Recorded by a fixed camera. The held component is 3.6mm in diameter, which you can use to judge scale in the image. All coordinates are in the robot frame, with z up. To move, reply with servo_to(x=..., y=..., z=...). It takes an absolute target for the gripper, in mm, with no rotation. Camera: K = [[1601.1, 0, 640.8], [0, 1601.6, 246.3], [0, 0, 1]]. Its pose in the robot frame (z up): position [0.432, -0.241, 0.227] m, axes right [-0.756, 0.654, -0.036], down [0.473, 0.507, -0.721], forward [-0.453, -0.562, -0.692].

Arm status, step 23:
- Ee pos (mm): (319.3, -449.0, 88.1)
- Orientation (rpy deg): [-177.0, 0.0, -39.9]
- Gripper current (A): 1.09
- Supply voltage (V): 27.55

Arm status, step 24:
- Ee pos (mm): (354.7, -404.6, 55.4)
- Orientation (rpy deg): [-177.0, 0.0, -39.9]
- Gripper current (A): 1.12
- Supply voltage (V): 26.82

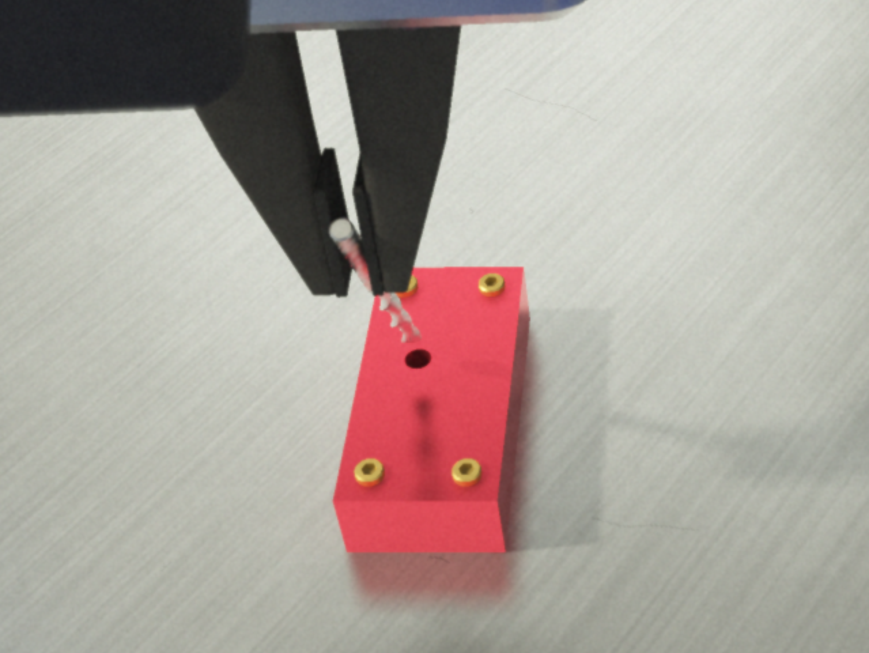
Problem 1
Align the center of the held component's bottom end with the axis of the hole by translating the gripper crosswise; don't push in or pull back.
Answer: servo_to(x=353.2, y=-406.6, z=55.4)
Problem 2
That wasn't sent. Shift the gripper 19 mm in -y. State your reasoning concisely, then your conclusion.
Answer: Now at (354.7, -404.6, 55.4)
Move by (0.0, -19.0, 0.0)
x: 354.7 + 0.0 = 354.7
y: -404.6 - 19.0 = -423.6
z: 55.4 + 0.0 = 55.4
Answer: servo_to(x=354.7, y=-423.6, z=55.4)
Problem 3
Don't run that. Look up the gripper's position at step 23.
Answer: (319.3, -449.0, 88.1)
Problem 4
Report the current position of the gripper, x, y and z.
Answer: (354.7, -404.6, 55.4)
